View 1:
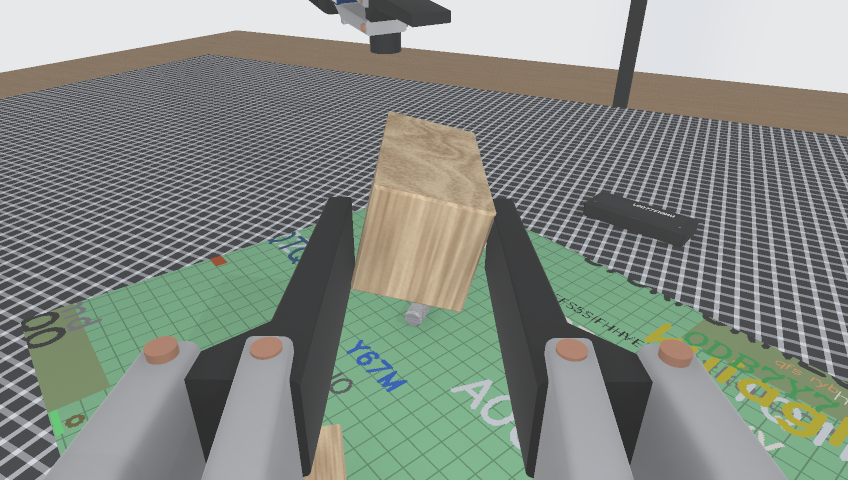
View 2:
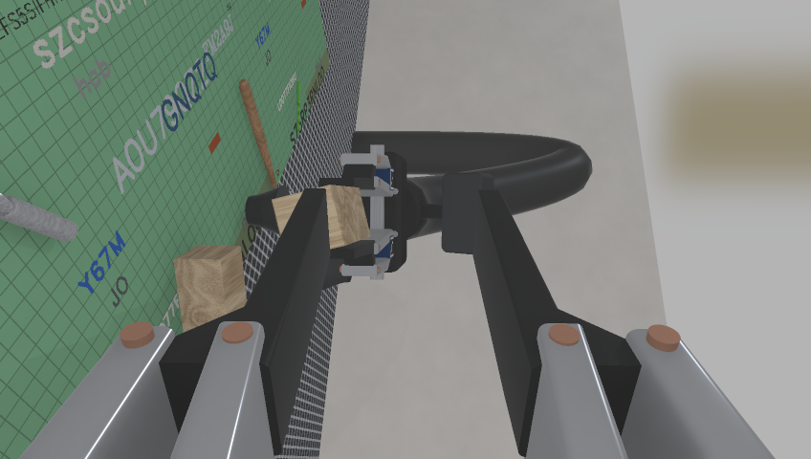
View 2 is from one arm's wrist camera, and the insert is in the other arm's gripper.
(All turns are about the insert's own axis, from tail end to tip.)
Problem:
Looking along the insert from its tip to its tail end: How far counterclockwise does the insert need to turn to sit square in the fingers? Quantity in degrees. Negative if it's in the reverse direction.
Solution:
-14.0
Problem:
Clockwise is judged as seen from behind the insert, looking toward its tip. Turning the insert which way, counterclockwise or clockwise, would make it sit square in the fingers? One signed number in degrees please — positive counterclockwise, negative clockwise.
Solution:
14.0
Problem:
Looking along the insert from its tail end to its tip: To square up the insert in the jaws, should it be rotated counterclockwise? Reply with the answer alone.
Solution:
Yes
